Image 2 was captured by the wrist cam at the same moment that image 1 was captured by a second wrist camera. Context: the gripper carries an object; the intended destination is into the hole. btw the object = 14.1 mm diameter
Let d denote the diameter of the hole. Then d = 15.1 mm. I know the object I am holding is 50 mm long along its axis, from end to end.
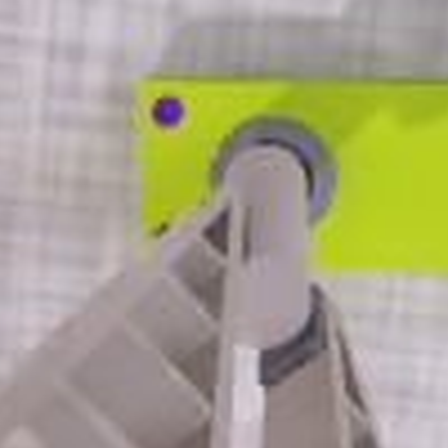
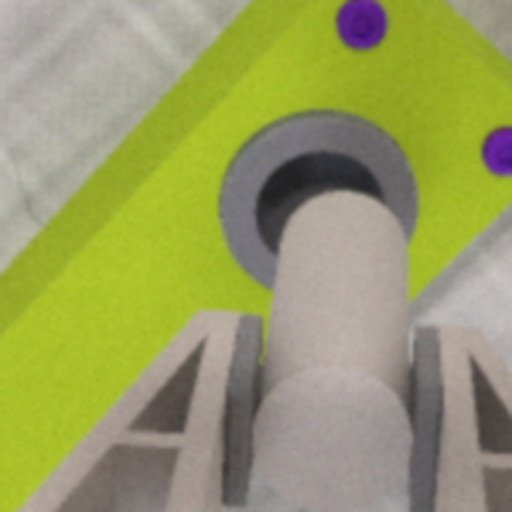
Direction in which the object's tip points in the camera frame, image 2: [0.01, -0.42, 0.91]
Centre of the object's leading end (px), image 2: (343, 252)
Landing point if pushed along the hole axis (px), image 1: (266, 175)
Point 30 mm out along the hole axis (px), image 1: (268, 206)
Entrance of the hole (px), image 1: (272, 181)
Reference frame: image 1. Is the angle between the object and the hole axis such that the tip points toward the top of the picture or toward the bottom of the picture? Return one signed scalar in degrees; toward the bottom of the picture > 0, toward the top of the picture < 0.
-11
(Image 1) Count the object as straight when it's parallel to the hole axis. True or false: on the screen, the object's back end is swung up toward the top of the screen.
False
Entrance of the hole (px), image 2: (320, 211)
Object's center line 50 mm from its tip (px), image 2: (332, 440)
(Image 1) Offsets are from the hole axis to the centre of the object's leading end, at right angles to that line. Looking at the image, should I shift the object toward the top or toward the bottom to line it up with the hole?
Shift it toward the bottom of the image.
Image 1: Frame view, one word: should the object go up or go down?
down
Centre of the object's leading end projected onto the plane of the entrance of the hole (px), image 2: (332, 211)
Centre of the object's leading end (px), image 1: (265, 183)
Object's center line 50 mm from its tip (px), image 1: (259, 302)
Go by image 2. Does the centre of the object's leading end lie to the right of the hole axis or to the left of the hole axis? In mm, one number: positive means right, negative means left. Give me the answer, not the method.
+1
